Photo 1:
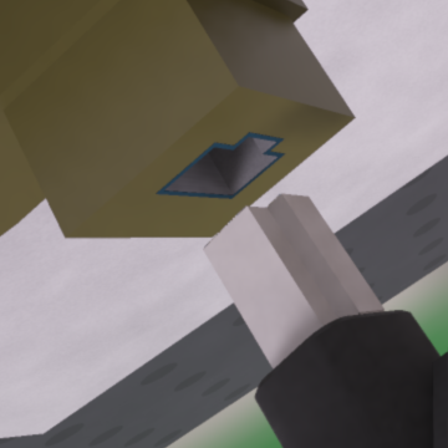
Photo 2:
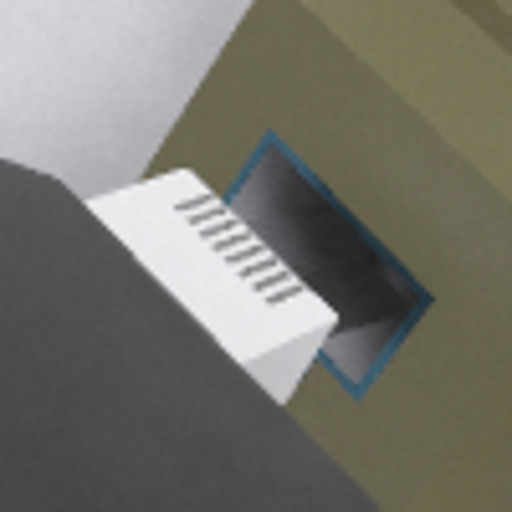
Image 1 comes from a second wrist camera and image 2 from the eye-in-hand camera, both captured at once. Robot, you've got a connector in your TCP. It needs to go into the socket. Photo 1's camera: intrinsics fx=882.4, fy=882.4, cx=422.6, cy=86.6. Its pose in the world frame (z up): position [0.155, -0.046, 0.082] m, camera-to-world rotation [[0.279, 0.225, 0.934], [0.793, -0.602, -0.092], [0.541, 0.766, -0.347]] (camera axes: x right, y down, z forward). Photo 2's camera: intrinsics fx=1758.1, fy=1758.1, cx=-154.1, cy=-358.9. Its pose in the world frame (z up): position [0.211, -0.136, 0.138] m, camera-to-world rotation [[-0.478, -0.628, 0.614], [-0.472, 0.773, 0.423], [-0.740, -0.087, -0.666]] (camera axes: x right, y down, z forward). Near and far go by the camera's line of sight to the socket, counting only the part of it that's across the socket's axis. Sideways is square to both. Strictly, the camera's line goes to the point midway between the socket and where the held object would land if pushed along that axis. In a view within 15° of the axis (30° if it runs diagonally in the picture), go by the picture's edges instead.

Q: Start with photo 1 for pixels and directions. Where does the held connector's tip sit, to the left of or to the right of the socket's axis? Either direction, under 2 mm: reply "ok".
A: ok
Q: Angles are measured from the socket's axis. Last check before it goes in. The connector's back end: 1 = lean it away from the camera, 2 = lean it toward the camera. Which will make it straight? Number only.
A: 1
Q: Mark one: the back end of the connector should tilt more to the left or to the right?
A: left
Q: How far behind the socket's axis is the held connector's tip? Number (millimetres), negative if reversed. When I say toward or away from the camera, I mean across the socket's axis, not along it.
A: 0.0
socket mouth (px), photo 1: (223, 172)
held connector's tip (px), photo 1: (258, 227)
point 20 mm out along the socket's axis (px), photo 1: (317, 334)
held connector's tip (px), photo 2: (236, 281)
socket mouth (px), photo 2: (312, 261)
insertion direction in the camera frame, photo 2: [0.74, 0.09, 0.67]
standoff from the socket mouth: 7.3 mm
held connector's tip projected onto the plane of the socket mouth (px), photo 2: (309, 262)
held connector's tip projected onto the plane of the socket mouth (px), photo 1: (226, 171)
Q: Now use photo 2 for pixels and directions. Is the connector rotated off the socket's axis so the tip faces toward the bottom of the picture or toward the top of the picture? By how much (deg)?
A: 5 deg up
